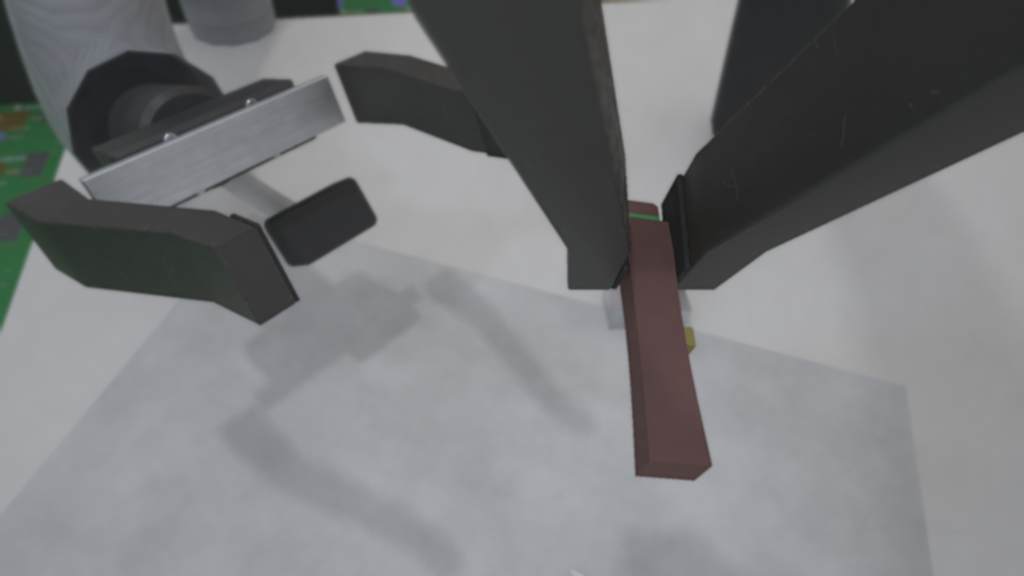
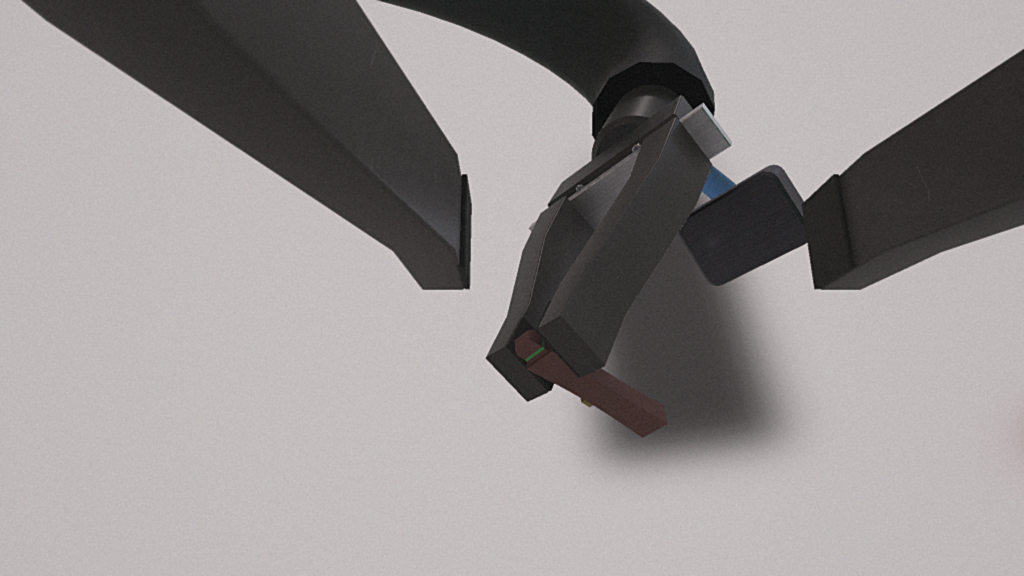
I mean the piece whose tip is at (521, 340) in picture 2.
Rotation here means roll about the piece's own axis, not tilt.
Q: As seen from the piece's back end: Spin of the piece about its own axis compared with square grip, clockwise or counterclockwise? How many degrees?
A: 9° clockwise
